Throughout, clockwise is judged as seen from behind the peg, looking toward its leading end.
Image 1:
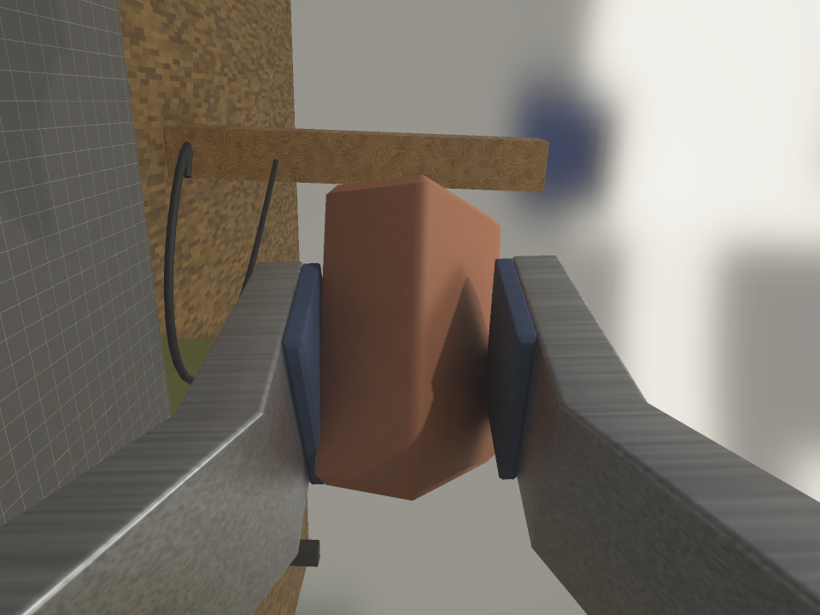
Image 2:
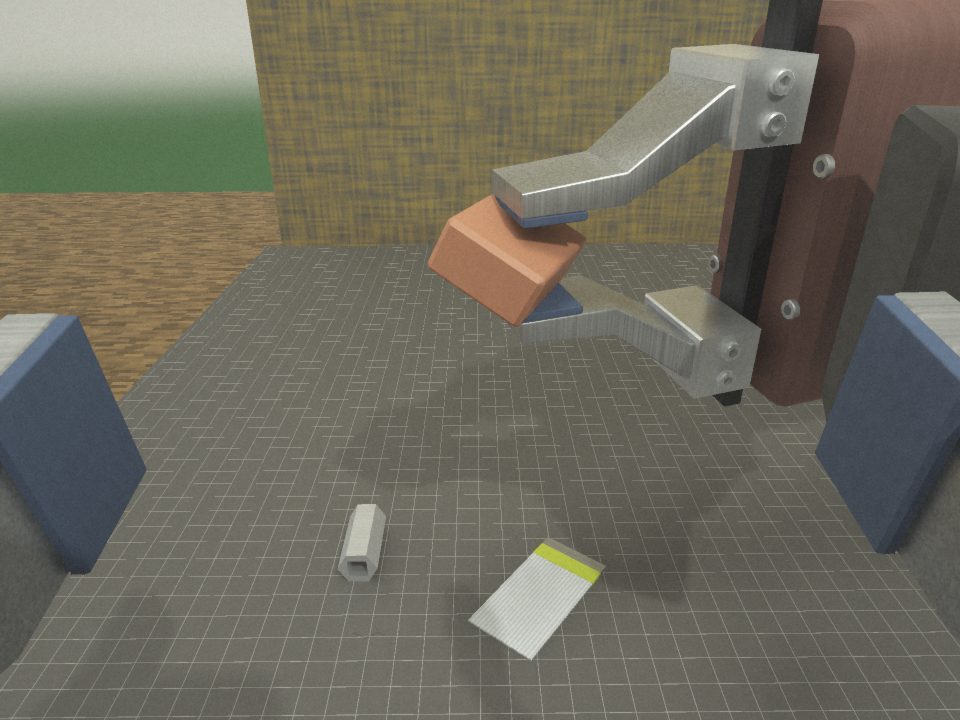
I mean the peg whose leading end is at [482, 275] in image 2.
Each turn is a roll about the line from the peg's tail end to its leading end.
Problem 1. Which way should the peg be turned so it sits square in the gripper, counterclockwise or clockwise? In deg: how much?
28° clockwise
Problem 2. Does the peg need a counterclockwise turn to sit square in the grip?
No
